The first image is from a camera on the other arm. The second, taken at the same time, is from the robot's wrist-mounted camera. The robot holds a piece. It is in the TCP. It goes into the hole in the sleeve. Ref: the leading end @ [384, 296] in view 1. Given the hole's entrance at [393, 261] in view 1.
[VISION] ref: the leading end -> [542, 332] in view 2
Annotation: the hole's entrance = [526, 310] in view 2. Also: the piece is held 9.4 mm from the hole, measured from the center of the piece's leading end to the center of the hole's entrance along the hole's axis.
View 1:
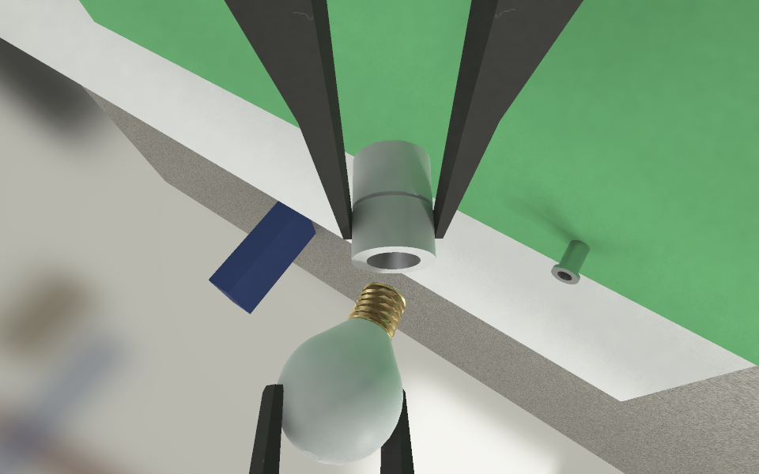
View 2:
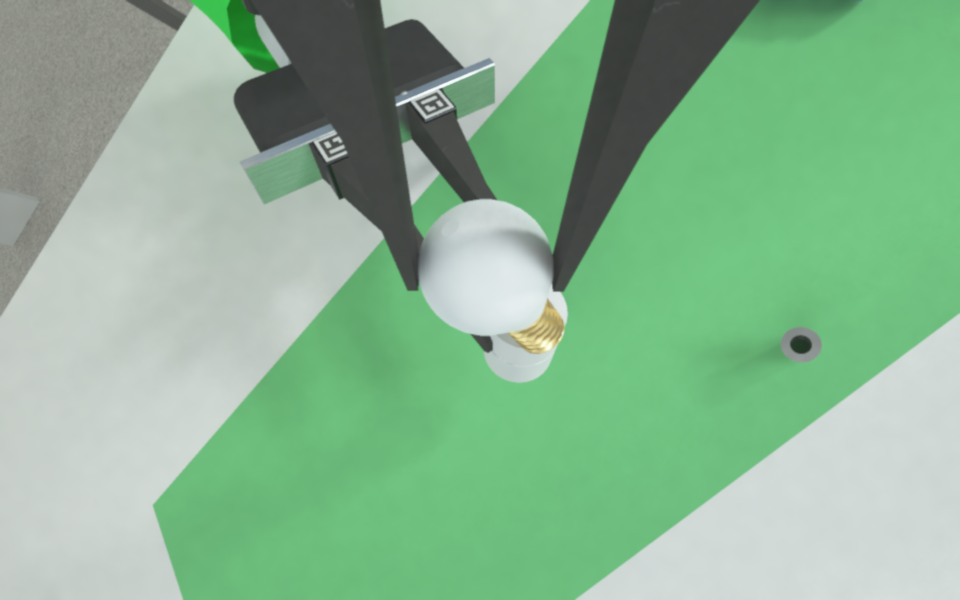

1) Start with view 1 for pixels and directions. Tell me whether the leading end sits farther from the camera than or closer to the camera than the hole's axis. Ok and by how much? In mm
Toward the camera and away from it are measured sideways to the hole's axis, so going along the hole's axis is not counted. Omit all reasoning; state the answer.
Farther, 12.3 mm

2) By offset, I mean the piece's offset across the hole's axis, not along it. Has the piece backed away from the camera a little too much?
Yes

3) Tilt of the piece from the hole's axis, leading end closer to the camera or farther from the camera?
Farther

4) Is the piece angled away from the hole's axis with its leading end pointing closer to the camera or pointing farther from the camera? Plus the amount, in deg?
Farther, 25°

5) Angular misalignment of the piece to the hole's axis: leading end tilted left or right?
Right

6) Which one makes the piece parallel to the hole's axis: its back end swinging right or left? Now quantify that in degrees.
Right, 20°
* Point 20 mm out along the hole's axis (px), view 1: [394, 319]
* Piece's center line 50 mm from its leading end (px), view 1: [324, 428]
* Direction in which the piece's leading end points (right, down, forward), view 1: [0.35, -0.65, 0.67]
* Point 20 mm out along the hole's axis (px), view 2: [532, 284]
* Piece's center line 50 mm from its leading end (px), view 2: [465, 245]
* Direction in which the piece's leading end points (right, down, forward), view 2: [0.49, 0.50, 0.71]
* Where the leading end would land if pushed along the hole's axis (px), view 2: [538, 342]
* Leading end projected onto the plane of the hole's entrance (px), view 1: [384, 271]
